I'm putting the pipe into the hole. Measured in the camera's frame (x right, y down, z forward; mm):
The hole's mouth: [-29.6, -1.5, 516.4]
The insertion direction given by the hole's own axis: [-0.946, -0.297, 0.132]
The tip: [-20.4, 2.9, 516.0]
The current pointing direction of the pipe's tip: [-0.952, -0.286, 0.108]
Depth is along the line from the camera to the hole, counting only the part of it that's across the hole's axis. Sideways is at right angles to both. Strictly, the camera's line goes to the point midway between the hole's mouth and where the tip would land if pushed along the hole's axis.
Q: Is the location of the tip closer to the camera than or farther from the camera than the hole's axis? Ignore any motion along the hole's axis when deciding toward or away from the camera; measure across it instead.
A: farther

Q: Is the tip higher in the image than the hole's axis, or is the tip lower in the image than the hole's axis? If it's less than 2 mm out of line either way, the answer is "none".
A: none

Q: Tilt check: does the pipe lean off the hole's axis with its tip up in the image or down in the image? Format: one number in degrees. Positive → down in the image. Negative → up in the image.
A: 1

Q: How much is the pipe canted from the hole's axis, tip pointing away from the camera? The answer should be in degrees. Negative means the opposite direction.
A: -1
